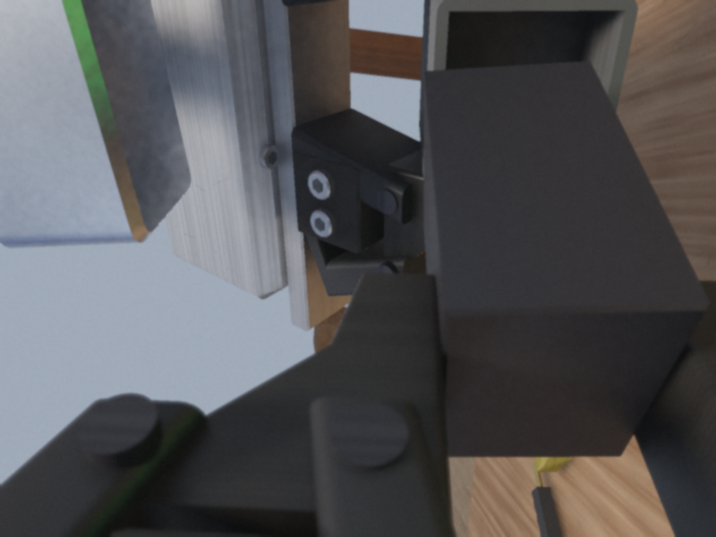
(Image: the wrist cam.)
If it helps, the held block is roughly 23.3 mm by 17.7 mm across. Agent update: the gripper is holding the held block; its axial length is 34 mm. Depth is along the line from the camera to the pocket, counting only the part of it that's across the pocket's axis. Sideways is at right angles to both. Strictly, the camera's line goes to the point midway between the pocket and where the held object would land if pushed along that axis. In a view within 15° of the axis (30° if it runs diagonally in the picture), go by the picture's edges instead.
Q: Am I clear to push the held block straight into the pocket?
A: Not yet. Tilt the held block's tail end 7.7 deg right and 15.1 deg to the near side, pivoting on its leading end. Roll it 3.2 deg clockwise, as seen from its tail end. Shift the held block 4.5 mm right. Then slide it straight in.
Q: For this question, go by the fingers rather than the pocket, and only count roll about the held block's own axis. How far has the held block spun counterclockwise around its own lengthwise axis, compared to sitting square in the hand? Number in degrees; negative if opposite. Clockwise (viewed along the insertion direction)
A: 3.0
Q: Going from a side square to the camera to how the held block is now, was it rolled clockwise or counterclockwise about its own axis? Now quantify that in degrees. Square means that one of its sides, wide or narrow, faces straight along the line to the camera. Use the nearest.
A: 14.8 deg clockwise
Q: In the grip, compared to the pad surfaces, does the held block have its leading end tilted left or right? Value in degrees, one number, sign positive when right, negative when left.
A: -1.5
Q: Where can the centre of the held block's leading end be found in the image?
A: (495, 153)
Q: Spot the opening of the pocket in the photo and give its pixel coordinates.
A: (521, 120)
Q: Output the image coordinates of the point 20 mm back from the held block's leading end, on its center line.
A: (521, 272)
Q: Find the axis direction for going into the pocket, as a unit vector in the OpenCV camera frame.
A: [0.07, -0.51, 0.86]
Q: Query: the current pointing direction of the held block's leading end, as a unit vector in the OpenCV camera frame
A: [0.04, -0.74, 0.68]
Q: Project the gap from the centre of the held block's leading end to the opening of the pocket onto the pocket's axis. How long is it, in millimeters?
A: 5.3 mm
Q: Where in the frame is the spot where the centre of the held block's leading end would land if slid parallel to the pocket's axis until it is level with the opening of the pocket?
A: (490, 139)
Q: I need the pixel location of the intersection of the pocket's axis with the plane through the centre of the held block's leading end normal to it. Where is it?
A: (529, 132)
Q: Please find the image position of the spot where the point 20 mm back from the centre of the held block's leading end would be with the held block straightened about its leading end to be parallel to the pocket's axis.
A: (525, 223)
